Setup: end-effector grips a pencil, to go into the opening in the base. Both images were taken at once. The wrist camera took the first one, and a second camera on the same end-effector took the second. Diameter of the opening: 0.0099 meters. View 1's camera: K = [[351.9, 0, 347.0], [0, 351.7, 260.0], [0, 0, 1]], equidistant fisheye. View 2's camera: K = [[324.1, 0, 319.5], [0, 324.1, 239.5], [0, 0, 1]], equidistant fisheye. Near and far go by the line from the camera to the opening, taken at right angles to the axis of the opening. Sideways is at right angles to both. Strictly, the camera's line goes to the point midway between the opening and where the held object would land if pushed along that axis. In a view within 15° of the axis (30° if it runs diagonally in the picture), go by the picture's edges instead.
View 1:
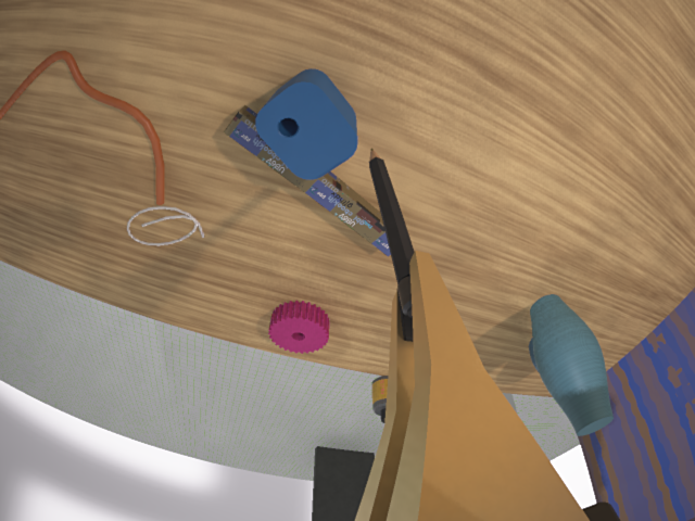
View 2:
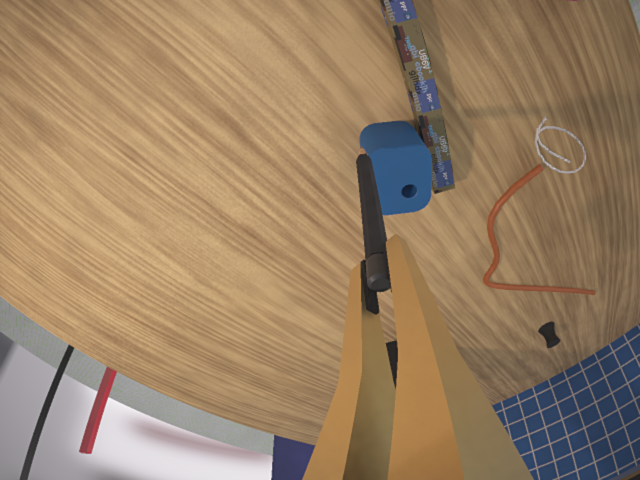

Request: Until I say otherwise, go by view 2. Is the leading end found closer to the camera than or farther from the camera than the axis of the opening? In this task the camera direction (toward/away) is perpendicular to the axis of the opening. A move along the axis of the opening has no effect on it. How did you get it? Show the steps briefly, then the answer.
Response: View 2: leading end at [361, 147], opening at [409, 191]
View 1: leading end at [371, 148], opening at [287, 127]
Let g be the gap along the axis, d the offset away from view 2's camera, and s the offset to the right in view 2
s ≈ -17.7 mm
In view 2 it looks -33.2 mm out along the axis: 0.57 g + 0.82 d + 0.06 s = -33.2
In view 1 it looks 42.2 mm across the axis (right is positive): -0.98 d - 0.21 s = 42.2
Solving: g = 0.1 mm, d = -39.3 mm
Answer: closer
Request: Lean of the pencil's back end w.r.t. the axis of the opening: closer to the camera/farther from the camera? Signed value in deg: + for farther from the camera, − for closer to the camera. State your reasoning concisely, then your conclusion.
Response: Leading end at [361, 147]
50 mm back along its center line: [368, 190]
If it were straight, that would be at [373, 194]
The difference has a component of 5.9 px closer to the camera
At about 1.99 px/mm, that's 5.9 / 1.99 = 3.0 mm
Its back end leans asin(3.0 / 50) = 3° that way, so its leading end points farther from the camera
Answer: -3
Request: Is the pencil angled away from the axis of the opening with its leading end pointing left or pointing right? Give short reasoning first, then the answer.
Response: Leading end at [361, 147]
50 mm back along its center line: [368, 190]
If it were straight, that would be at [373, 194]
The difference has a component of 3.3 px left
At about 2.34 px/mm, that's 3.3 / 2.34 = 1.4 mm
Its back end leans asin(1.4 / 50) = 2° that way, so its leading end points right
Answer: right
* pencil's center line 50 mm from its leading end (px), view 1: [387, 200]
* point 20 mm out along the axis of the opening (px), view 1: [281, 142]
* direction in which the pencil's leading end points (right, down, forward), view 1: [-0.06, -0.66, 0.75]
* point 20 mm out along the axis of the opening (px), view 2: [417, 210]
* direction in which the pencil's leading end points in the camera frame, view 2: [0.05, -0.61, 0.79]
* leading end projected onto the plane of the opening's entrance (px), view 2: [361, 146]
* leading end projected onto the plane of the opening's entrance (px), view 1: [371, 148]
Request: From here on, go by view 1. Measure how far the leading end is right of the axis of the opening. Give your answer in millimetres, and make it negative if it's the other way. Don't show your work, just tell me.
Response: 42.8
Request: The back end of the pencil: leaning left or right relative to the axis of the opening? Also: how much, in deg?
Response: right, 4 degrees
